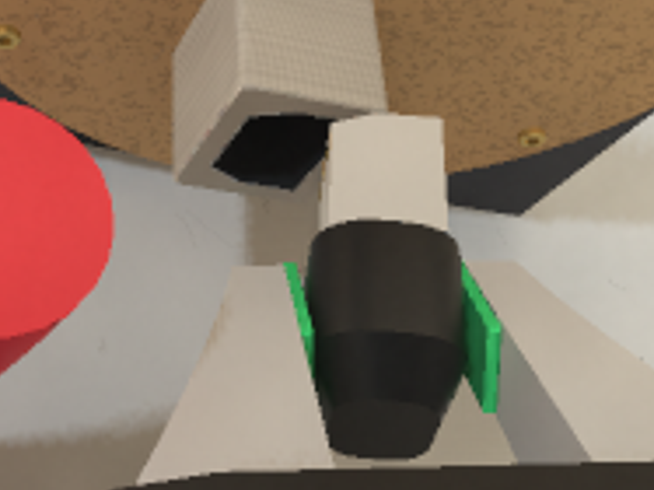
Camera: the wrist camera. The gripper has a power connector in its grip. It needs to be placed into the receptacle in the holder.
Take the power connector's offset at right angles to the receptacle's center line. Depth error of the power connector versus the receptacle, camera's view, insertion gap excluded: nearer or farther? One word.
nearer
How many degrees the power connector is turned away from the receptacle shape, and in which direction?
20° counterclockwise
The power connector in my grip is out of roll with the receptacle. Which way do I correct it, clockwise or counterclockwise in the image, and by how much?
Clockwise, by 20°.
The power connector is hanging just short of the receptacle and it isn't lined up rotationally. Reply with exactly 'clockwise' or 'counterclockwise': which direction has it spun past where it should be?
counterclockwise
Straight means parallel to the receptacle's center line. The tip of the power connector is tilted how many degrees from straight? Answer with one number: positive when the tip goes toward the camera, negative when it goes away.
-6°
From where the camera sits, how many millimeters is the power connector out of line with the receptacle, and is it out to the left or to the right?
14 mm, to the right
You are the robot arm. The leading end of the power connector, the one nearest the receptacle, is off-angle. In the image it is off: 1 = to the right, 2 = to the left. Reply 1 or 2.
1
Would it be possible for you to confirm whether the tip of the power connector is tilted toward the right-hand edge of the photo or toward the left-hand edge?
It is tilted toward the right-hand edge.
